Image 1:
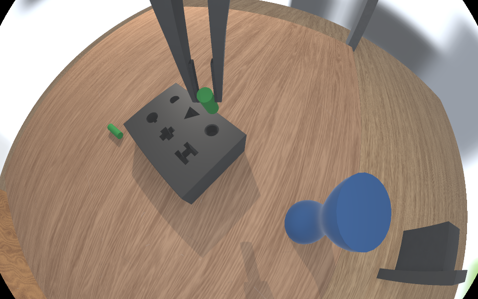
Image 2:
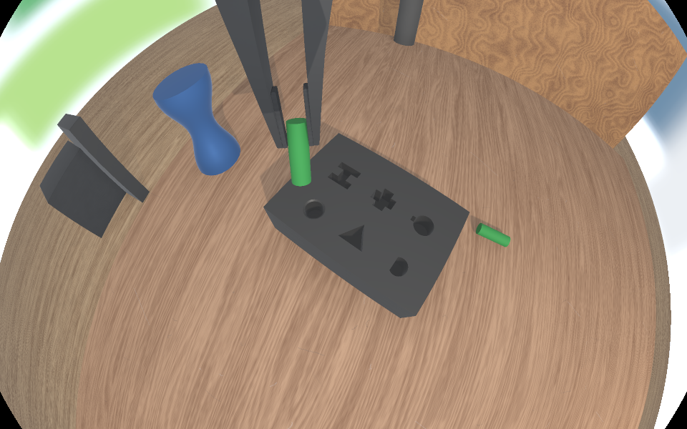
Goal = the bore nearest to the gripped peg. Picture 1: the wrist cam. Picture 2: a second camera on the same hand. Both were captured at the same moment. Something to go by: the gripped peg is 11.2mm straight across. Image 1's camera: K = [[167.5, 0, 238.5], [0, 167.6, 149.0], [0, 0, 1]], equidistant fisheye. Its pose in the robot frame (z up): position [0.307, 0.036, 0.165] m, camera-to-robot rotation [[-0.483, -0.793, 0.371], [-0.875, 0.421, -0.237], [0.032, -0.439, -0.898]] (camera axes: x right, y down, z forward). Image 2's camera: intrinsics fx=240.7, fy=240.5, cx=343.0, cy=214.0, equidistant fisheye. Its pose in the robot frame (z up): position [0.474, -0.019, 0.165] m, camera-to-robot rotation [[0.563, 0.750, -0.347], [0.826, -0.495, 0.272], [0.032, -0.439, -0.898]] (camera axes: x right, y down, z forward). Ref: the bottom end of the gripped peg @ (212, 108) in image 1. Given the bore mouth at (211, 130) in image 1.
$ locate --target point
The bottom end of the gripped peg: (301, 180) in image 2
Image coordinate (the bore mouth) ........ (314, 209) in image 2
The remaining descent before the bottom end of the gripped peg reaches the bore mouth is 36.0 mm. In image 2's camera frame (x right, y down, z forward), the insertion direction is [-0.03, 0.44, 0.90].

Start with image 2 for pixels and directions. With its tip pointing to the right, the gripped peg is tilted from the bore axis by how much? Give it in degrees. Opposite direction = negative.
-5

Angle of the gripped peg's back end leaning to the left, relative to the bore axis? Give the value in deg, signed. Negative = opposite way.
-5

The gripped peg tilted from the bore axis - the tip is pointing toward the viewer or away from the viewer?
Toward

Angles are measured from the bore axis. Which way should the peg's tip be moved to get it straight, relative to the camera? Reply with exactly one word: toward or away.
away

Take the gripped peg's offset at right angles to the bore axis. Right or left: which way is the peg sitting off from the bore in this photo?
left

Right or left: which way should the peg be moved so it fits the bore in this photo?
right
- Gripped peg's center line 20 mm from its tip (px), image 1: (208, 101)
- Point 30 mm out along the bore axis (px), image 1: (208, 112)
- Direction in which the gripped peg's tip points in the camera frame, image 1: [0.00, 0.02, 1.00]
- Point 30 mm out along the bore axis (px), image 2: (310, 185)
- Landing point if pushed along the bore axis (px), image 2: (307, 209)
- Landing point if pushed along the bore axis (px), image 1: (215, 129)
